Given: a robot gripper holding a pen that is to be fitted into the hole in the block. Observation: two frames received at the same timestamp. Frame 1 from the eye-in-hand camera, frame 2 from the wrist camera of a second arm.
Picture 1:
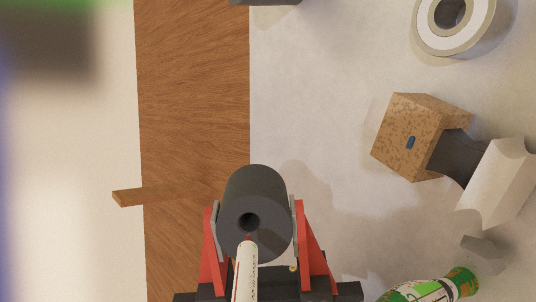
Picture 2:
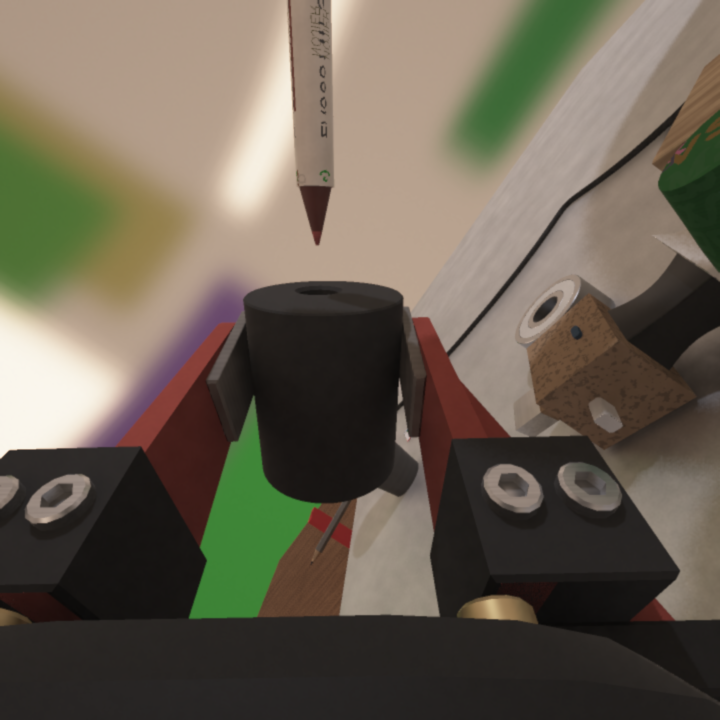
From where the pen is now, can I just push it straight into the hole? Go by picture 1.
Yes. It's lined up and straight, so slide it straight in.
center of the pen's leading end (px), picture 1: (248, 234)
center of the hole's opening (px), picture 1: (249, 223)
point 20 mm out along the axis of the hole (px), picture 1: (247, 246)
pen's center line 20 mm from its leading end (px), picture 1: (246, 260)
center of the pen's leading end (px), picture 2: (317, 245)
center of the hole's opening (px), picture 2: (318, 290)
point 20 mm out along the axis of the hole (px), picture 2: (315, 199)
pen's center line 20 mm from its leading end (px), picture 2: (313, 145)
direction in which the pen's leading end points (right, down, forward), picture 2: [-0.01, 0.92, 0.38]
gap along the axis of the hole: 10.3 mm
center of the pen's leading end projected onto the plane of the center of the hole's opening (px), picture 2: (318, 290)
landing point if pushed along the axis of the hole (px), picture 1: (249, 223)
